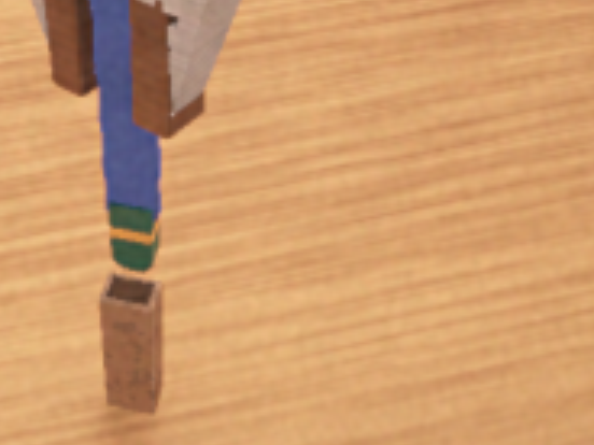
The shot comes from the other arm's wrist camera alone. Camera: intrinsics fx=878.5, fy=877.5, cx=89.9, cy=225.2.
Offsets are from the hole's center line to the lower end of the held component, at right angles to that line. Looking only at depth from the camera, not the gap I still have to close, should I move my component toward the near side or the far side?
Toward the near side.
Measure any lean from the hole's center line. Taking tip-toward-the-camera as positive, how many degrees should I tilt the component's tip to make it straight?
4 degrees
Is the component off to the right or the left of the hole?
It's off to the right.
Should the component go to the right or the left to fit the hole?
It should go to the left.
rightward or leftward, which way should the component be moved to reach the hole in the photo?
leftward
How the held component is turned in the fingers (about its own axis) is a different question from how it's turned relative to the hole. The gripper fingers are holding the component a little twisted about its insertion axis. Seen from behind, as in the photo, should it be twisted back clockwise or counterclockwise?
Clockwise
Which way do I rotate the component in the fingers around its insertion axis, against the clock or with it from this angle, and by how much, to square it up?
With the clock, 25°
